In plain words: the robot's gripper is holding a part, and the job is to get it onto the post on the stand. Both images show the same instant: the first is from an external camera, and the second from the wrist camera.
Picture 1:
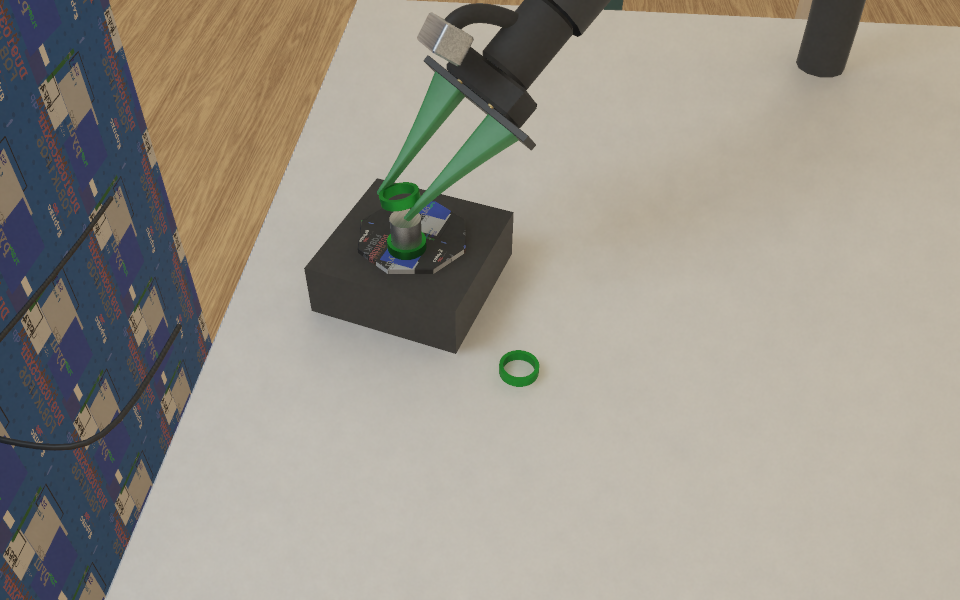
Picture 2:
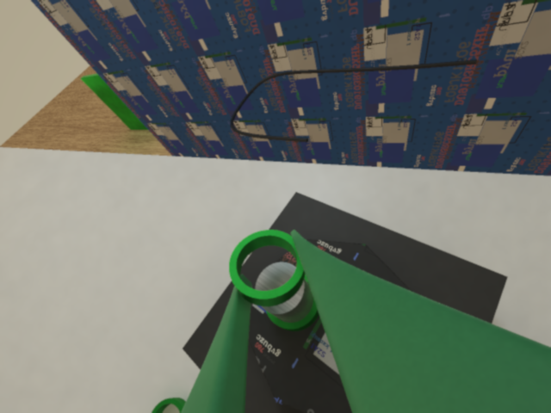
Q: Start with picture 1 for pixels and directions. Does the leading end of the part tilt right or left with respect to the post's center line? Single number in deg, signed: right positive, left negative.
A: 9

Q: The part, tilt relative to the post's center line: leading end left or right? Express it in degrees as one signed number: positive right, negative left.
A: 9

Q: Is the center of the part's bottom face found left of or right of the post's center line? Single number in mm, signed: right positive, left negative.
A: -2

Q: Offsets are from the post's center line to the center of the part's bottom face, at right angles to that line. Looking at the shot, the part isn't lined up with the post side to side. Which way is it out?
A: Left

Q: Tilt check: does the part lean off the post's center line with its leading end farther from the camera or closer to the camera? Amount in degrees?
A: closer, 10 deg
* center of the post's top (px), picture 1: (405, 218)
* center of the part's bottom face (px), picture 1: (401, 201)
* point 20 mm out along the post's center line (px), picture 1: (403, 198)
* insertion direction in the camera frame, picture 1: [-0.01, 0.72, 0.70]
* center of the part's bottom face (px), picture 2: (269, 270)
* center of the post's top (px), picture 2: (279, 286)
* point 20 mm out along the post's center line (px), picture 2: (265, 273)
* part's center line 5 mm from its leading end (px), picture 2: (267, 264)
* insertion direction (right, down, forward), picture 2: [0.30, 0.53, 0.79]
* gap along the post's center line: 17 mm
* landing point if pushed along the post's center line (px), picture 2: (280, 281)
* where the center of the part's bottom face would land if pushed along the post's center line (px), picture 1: (402, 218)
